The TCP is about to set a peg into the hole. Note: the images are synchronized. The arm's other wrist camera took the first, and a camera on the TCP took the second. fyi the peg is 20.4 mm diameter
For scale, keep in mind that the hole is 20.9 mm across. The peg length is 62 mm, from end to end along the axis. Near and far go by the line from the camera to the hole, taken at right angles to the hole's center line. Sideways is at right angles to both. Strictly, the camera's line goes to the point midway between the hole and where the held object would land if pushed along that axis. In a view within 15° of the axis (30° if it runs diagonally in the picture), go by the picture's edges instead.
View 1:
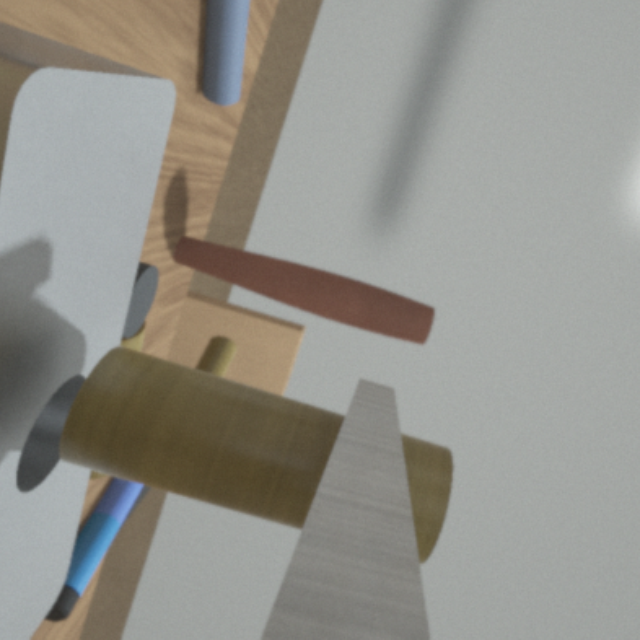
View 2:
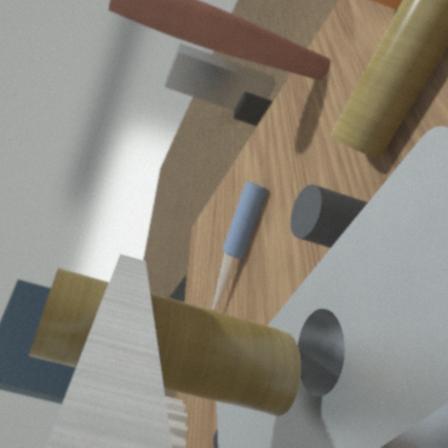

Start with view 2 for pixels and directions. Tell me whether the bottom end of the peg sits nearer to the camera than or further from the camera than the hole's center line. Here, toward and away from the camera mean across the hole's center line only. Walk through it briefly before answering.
View 2: tip at (278, 371), hole at (318, 350)
View 1: tip at (95, 402), hole at (55, 431)
Let g be the gap along the axis, d the offset away from view 2's camera, and s the offset downward in view 2
s ≈ 7.3 mm
In view 2 it looks 8.9 mm out along the axis: 0.85 g + 0.53 d - 0.02 s = 8.9
In view 1 it looks -6.1 mm across the axis (down is positive): -1.0 d + 0.06 s = -6.1
Solving: g = 6.6 mm, d = 6.5 mm
Final answer: Further
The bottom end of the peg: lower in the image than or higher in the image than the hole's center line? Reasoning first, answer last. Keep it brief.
Tip at (278, 371), hole at (318, 350)
Gap along the axis ≈ 6.5 mm
Pushed straight in, it lands at (301, 377)
Its miss has a component of 30.6 px toward the bottom of the picture
Scale that way ≈ 4.18 px/mm
Offset = 30.6 / 4.18 = 7.3 mm
Final answer: Lower
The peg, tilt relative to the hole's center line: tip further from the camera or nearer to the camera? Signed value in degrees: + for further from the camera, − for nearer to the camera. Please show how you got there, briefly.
If it were straight, the peg would be seen about 62° from end-on
It's seen about 61° from end-on
Its tail end leans 62 - 61 = 1° nearer to the camera, so its tip points further from the camera
Final answer: 1
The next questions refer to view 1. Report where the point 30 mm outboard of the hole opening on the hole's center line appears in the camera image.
(219, 475)
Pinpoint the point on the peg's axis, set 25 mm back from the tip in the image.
(236, 444)
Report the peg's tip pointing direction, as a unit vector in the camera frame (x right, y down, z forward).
[-0.94, -0.33, -0.11]
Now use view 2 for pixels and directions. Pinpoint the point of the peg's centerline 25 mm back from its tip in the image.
(189, 347)
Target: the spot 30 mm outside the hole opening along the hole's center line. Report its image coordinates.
(209, 320)
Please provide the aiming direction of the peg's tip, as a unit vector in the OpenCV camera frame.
[0.94, 0.31, 0.15]
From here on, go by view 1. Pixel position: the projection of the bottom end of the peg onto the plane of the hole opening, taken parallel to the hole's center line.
(57, 391)
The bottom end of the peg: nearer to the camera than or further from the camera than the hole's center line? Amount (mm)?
7.5 mm nearer
